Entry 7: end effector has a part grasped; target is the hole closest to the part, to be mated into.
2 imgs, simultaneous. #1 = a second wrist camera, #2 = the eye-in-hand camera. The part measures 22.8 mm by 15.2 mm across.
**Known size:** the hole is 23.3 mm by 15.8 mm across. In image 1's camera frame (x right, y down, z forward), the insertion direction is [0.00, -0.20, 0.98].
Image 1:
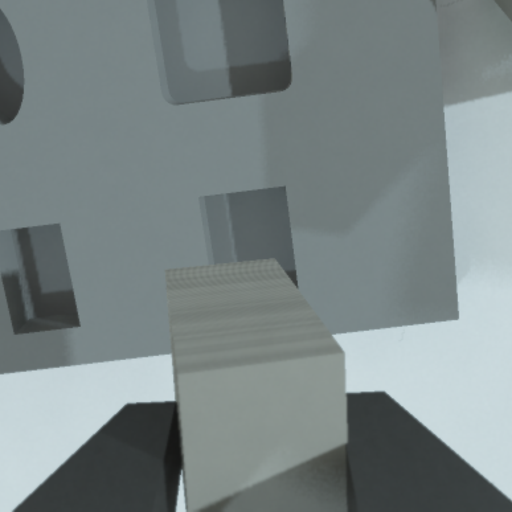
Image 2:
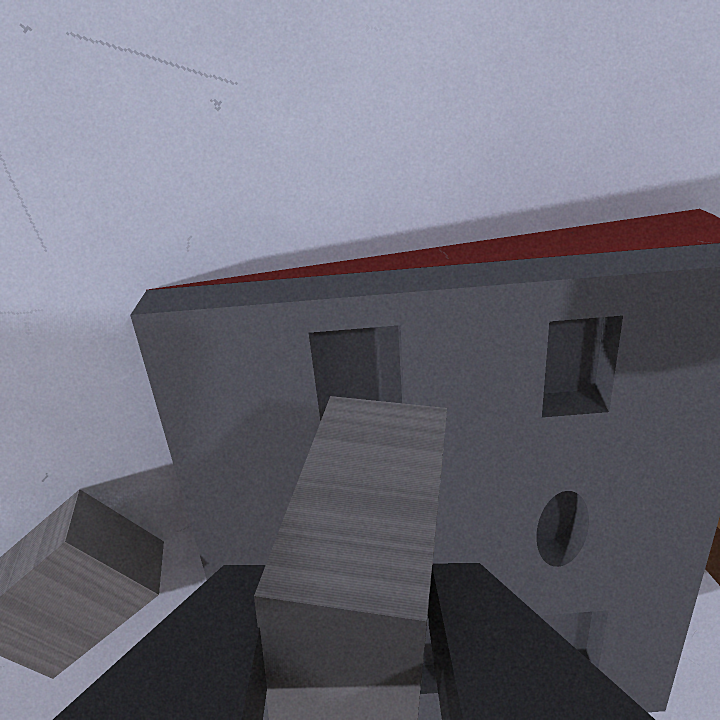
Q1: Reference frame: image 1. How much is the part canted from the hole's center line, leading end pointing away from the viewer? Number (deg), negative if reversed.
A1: +3

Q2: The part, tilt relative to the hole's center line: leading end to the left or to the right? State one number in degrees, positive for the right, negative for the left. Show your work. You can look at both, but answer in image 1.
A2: Leading end at (225, 341)
30 mm back along its center line: (265, 466)
If it were straight, that would be at (203, 477)
The difference has a component of 60.1 px to the right
At about 10.54 px/mm, that's 60.1 / 10.54 = 5.7 mm
Its tail end leans asin(5.7 / 30) = 11° that way, so its leading end points to the left
Answer: -11

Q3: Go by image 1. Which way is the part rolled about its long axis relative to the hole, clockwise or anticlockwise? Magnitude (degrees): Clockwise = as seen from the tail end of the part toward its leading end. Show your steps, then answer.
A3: Across its leading end, its midline runs from (170, 348) to (278, 335)
Matched to the hole, that would run from (171, 352) to (277, 331)
So it's rolled about 5° clockwise
Answer: 5° clockwise

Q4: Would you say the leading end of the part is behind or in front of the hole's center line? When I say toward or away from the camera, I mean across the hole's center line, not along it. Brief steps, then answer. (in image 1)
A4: Image 1: leading end at (225, 341), hole at (250, 253)
Image 2: leading end at (385, 470), hole at (359, 386)
Let g be the gap along the axis, d the offset away from image 1's camera, and s the offset to the right in image 1
s ≈ -2.0 mm
In image 1 it looks 12.6 mm out along the axis: 0.29 g + 0.96 d + 0.03 s = 12.6
In image 2 it looks 11.7 mm out along the axis: 0.53 g - 0.82 d - 0.19 s = 11.7
Solving: g = 28.5 mm, d = 4.6 mm
Answer: behind

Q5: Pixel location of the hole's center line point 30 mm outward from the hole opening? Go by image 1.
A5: (243, 317)

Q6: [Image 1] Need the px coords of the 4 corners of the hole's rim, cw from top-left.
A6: (198, 196), (285, 185), (300, 308), (217, 318)

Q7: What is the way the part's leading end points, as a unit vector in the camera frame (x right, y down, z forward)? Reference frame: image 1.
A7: [-0.20, -0.17, 0.97]

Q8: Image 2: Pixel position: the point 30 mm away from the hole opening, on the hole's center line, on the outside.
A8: (365, 501)

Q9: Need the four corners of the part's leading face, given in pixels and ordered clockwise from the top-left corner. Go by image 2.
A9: (330, 396), (447, 407), (435, 536), (333, 523)

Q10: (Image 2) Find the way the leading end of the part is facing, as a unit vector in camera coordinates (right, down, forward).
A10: [0.16, -0.51, 0.85]

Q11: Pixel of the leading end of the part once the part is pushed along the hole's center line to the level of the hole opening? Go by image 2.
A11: (376, 366)

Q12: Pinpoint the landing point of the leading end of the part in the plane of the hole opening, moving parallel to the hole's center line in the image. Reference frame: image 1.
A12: (236, 276)

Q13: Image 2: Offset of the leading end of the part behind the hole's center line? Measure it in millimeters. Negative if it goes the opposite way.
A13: -4.0

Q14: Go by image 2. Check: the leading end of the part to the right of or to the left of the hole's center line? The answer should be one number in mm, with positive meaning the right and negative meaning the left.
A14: +3.1

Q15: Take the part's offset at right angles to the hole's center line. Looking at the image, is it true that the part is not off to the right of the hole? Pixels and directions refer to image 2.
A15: No
